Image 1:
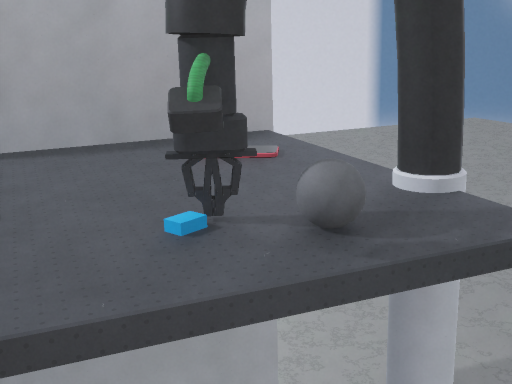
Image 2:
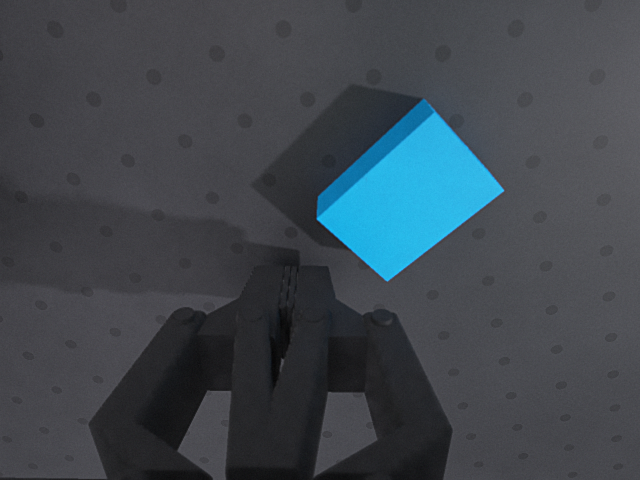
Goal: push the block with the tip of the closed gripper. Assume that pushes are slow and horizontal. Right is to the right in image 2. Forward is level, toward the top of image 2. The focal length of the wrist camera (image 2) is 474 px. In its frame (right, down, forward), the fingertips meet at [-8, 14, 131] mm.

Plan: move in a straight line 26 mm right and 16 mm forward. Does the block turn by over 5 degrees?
Yes.

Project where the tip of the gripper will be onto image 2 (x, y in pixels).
[390, 242]

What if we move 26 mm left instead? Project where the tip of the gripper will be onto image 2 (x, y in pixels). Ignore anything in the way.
[199, 290]

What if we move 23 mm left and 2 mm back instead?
[211, 297]
